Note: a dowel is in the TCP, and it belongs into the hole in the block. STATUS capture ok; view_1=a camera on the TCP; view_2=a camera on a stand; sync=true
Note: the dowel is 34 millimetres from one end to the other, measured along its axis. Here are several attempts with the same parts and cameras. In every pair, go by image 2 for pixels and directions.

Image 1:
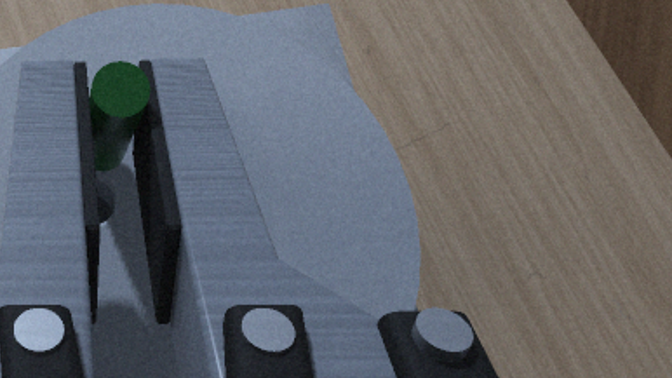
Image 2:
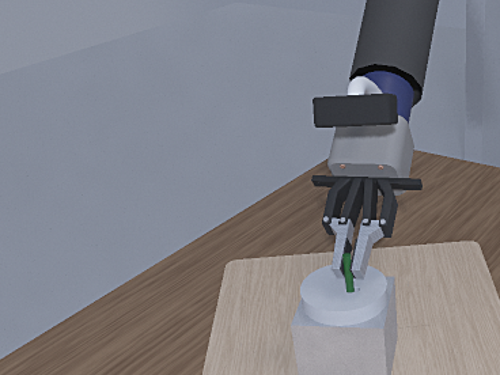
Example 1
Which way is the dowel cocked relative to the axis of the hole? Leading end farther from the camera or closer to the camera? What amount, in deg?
4.4° closer
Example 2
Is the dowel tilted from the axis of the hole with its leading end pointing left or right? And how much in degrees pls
0.6° right
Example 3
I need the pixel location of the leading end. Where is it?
[350, 290]
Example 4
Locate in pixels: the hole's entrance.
[355, 289]
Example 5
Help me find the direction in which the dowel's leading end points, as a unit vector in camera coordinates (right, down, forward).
[0.05, 0.88, 0.48]

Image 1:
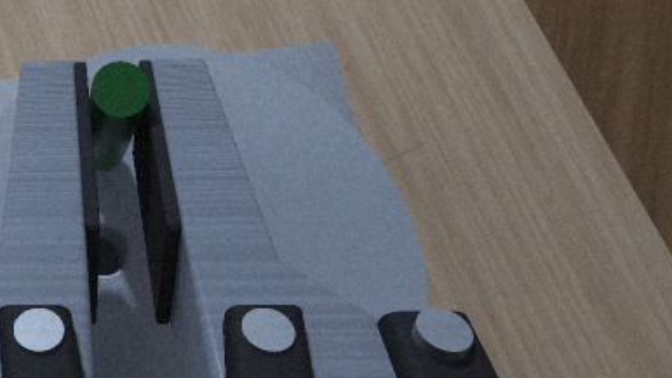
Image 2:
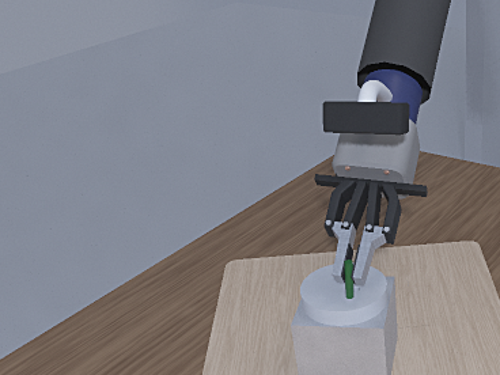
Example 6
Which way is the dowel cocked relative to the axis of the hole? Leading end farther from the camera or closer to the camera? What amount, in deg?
0.4° closer
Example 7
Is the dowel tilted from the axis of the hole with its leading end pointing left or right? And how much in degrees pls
2.6° left
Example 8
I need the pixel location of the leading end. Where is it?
[349, 296]
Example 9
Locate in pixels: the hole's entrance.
[355, 289]
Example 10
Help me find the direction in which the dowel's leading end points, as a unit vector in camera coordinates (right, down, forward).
[-0.01, 0.84, 0.53]

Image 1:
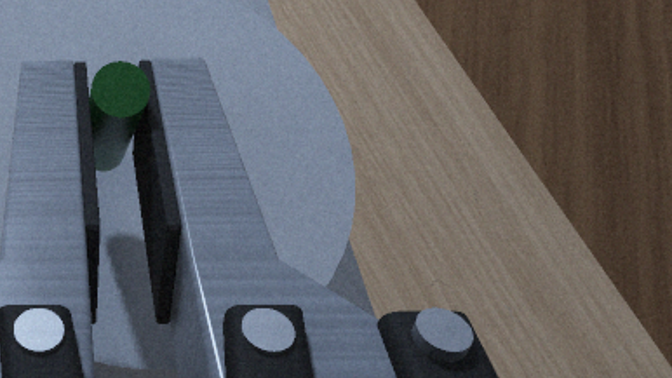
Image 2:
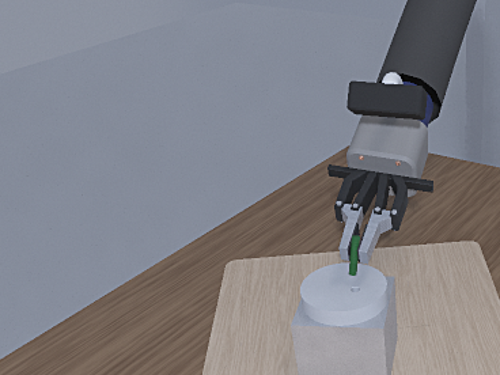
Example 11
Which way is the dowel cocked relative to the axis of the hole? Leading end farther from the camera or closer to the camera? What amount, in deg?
11.0° closer
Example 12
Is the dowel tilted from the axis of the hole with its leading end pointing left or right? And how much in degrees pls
9.4° left
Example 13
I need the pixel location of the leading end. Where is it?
[352, 274]
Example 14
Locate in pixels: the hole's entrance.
[355, 289]
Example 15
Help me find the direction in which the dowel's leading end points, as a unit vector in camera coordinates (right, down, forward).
[-0.11, 0.93, 0.36]

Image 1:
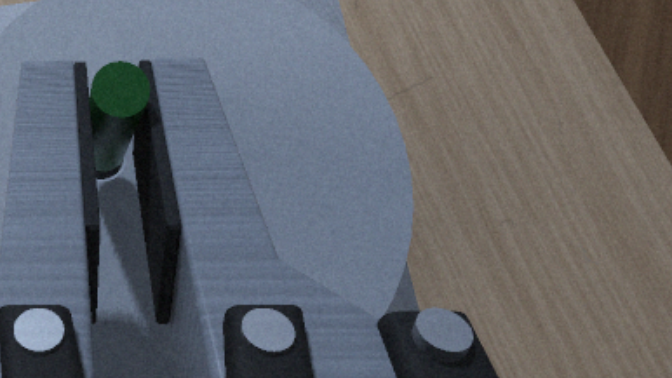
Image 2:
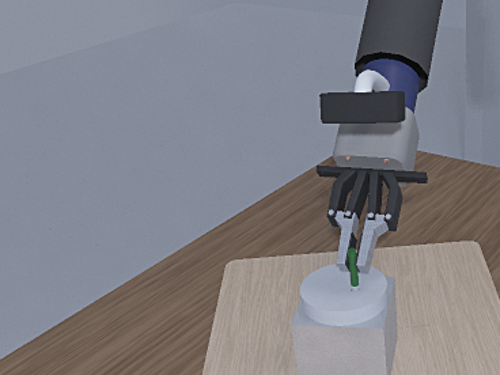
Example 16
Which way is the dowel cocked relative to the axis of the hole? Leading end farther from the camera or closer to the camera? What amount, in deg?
0.0°
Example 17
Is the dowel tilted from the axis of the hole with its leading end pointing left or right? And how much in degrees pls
0.0°
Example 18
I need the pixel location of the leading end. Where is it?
[354, 284]
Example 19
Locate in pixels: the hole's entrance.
[355, 289]
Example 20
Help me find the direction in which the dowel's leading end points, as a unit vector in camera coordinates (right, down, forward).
[0.03, 0.84, 0.55]

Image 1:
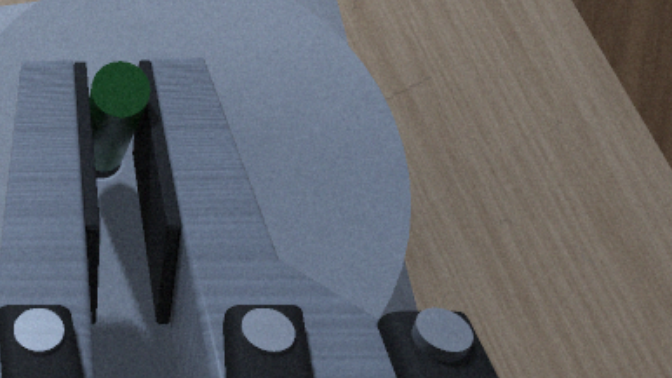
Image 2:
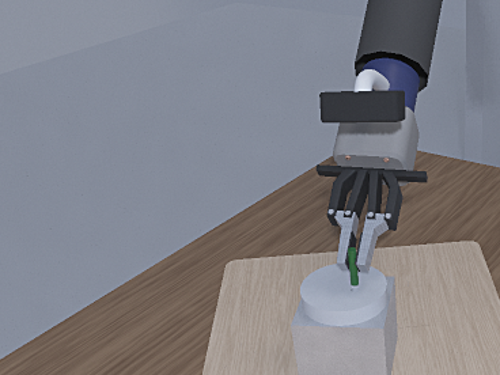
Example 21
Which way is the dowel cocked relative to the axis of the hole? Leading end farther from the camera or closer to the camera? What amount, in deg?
0.0°
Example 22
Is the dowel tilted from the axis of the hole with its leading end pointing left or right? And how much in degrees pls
0.0°
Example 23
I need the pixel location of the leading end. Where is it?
[354, 283]
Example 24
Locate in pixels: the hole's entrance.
[355, 289]
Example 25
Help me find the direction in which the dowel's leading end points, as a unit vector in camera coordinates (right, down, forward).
[0.03, 0.84, 0.55]
